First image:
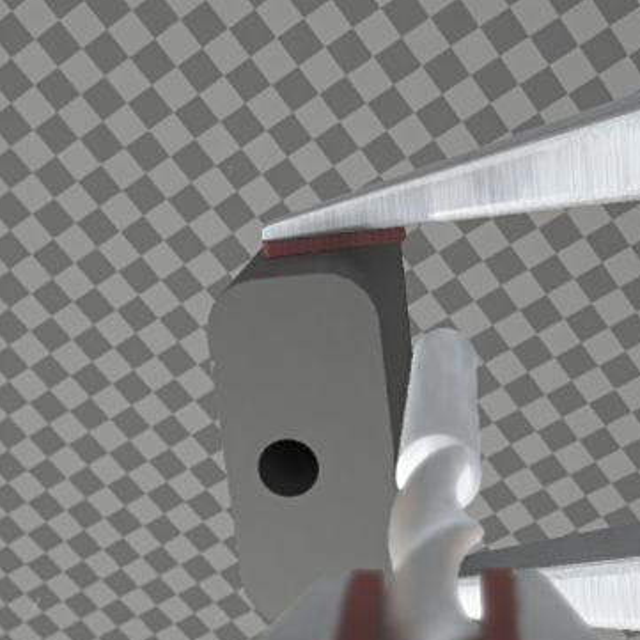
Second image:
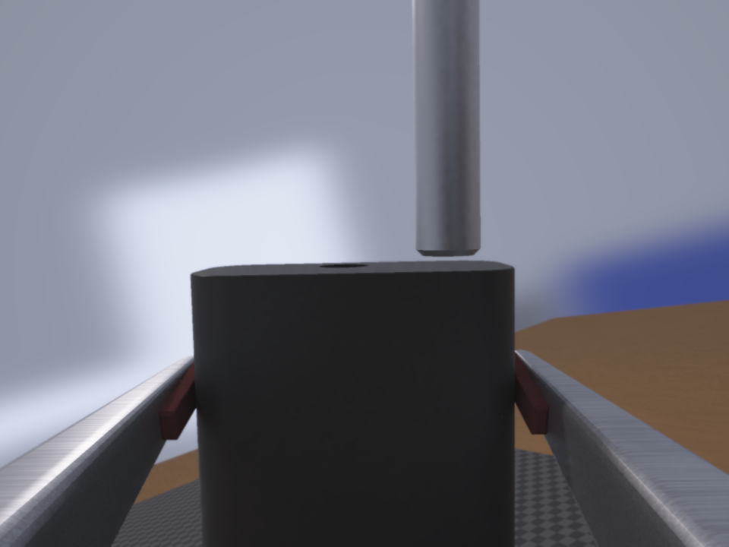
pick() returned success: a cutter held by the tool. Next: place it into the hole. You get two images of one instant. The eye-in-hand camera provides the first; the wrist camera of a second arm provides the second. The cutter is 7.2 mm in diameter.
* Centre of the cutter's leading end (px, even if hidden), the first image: x=444, y=356
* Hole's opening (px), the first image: x=288, y=468
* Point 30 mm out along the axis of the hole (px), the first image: x=249, y=569
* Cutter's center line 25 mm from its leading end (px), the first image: x=441, y=421
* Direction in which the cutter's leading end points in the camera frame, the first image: [0.03, -0.24, 0.97]
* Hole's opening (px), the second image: x=343, y=265
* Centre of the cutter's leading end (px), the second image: x=447, y=255
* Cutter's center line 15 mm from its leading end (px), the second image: x=446, y=119
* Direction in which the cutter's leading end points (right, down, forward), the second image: [0.02, 1.00, 0.08]
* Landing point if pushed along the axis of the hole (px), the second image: x=448, y=276
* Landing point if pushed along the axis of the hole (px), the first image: x=444, y=351
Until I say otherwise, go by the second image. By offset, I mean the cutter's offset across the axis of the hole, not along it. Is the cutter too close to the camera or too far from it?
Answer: Too close
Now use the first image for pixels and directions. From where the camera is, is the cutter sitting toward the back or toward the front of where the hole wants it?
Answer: front
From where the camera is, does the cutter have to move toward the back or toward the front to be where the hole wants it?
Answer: back
